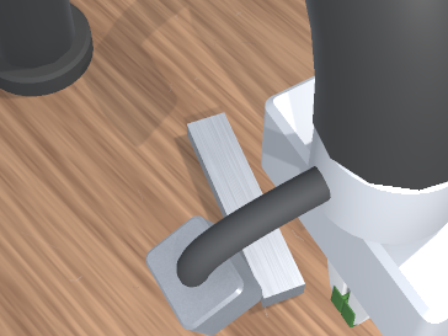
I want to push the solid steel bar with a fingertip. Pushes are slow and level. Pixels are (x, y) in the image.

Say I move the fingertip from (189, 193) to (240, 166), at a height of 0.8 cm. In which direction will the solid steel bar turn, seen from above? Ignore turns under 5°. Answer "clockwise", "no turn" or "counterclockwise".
clockwise

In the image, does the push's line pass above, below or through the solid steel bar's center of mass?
Above it

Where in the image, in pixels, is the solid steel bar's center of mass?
(242, 204)

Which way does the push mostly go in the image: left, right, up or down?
right
